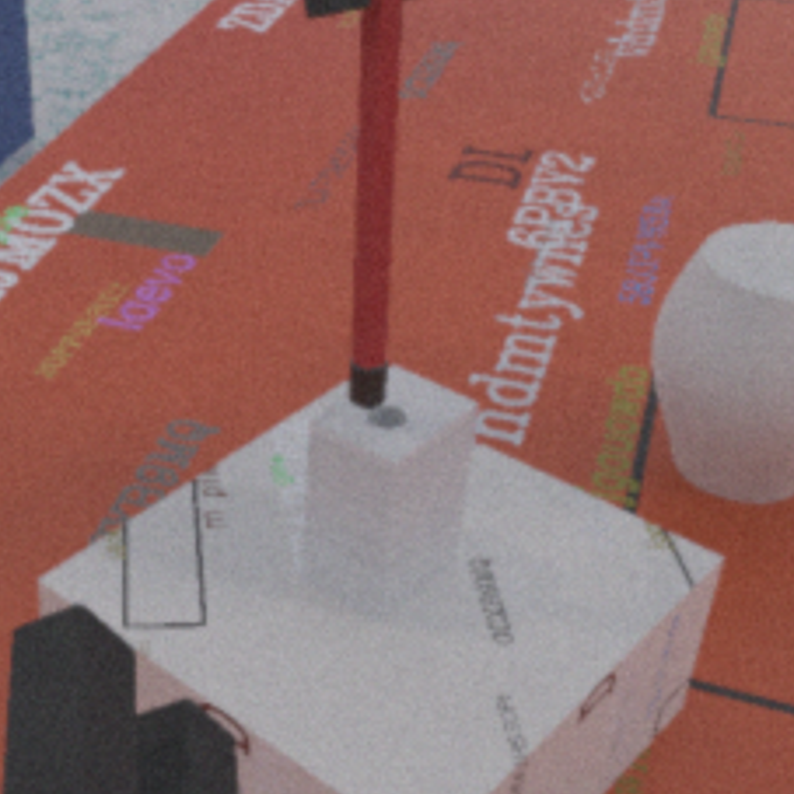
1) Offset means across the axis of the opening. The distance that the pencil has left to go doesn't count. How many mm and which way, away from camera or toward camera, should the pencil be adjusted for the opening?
2.3 mm away from the camera.

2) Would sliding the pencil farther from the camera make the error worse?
No

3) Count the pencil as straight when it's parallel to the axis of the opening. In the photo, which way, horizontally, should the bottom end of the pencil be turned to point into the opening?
Left

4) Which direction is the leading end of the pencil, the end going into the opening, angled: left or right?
right

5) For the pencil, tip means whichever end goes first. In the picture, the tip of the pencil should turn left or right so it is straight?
left

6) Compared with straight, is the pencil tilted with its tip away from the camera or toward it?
It's tilted with its tip away from the camera.

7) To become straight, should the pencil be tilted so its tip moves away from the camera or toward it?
It should be tilted so its tip moves toward the camera.

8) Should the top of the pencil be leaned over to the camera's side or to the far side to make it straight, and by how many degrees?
To the far side, 2 degrees.

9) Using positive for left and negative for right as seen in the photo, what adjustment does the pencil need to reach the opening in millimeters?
-4.2 mm
